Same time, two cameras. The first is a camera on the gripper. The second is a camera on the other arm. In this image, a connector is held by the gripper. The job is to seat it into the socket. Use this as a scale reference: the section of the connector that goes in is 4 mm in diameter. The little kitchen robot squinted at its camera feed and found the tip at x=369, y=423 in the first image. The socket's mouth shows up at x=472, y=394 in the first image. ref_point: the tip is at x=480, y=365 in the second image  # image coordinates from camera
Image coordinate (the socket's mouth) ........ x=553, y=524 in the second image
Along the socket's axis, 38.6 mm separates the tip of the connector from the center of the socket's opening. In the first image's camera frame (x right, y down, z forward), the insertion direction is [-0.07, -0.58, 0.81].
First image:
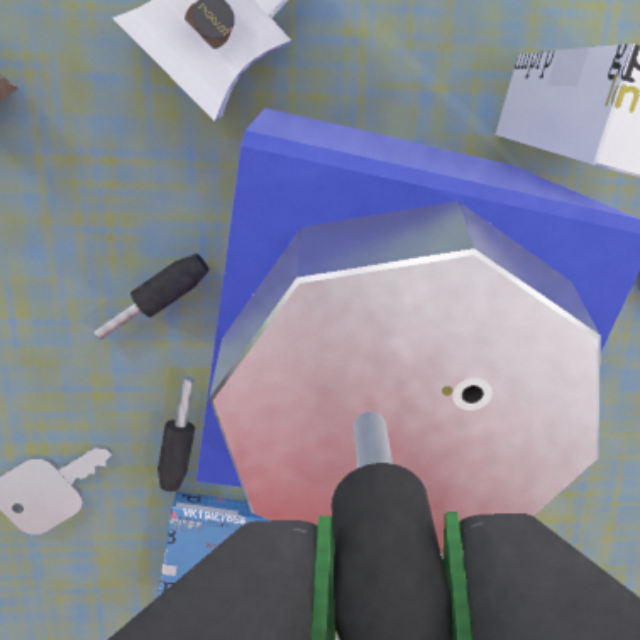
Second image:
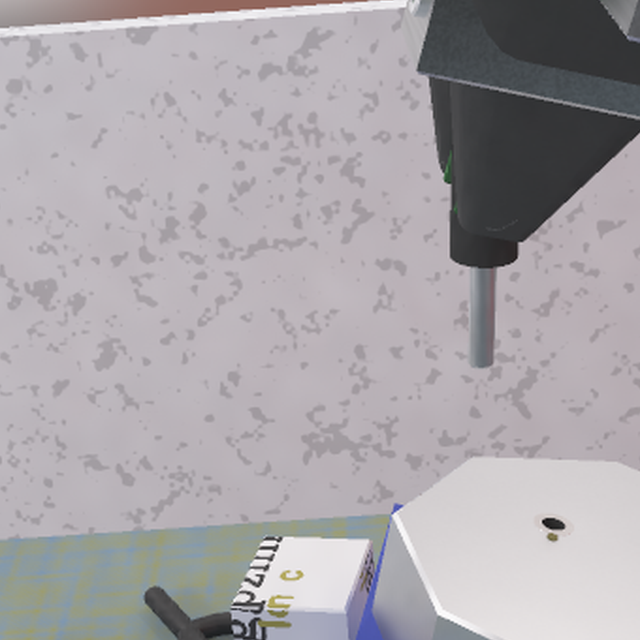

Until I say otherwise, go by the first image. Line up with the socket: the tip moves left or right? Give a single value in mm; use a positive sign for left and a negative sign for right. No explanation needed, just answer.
-16.0
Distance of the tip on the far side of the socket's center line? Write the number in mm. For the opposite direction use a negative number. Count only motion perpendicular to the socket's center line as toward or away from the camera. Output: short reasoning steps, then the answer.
The first image: tip at x=369, y=423, socket at x=472, y=394
The second image: tip at x=480, y=365, socket at x=553, y=524
Let g be the gap along the axis, d the offset away from the first image's camera, and s the offset to the right in the first image
s ≈ -16.0 mm
In the first image it looks 0.5 mm out along the axis: 0.61 g + 0.79 d + 0.07 s = 0.5
In the second image it looks 20.7 mm out along the axis: 0.87 g + 0.22 d + 0.43 s = 20.7
Solving: g = 38.7 mm, d = -27.9 mm
Answer: -27.9
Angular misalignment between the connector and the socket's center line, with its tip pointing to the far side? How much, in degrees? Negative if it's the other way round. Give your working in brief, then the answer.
Tip at x=369, y=423
30 mm back along its center line: x=389, y=578
If it were straight, that would be at x=381, y=620
The difference has a component of 36.2 px to the near side
At about 7.08 px/mm, that's 36.2 / 7.08 = 5.1 mm
Its rear end leans asin(5.1 / 30) = 10° that way, so its tip points to the far side
Answer: 10
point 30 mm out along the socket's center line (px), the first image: x=500, y=508
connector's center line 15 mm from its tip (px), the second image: x=483, y=274
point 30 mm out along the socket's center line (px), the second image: x=593, y=374
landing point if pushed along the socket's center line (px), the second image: x=432, y=573
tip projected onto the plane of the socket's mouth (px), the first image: x=360, y=280
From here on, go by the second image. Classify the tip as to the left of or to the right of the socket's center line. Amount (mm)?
left, 17.9 mm
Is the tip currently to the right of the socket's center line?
no
